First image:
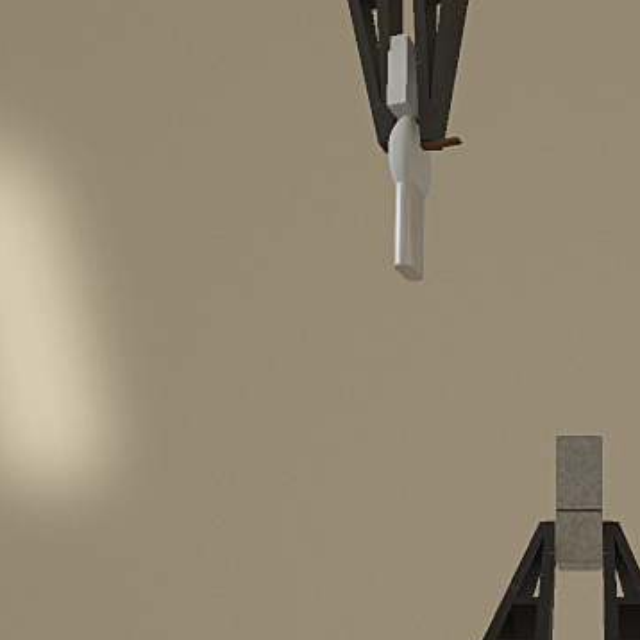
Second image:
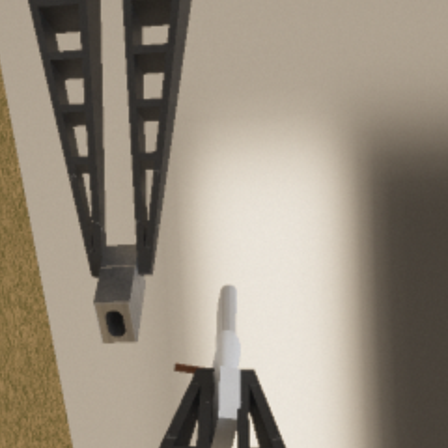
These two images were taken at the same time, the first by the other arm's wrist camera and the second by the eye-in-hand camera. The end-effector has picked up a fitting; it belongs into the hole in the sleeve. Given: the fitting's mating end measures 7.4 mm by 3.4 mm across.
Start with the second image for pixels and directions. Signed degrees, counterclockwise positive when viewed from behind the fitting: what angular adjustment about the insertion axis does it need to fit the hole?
+14

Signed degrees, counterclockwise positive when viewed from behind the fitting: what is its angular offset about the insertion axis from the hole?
-14

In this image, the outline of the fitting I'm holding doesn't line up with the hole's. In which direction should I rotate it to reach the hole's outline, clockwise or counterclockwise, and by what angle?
Counterclockwise, 14°.

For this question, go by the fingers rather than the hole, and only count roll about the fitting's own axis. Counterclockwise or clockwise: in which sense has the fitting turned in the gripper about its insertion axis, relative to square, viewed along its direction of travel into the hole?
Clockwise

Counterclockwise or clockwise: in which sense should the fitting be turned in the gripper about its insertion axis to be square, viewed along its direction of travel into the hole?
Counterclockwise

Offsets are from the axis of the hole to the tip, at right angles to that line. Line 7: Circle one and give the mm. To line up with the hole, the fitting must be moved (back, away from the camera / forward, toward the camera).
Back, away from the camera, 30.8 mm

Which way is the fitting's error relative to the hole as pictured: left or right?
Right

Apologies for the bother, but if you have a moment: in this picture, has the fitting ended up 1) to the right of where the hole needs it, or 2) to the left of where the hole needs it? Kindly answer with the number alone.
1
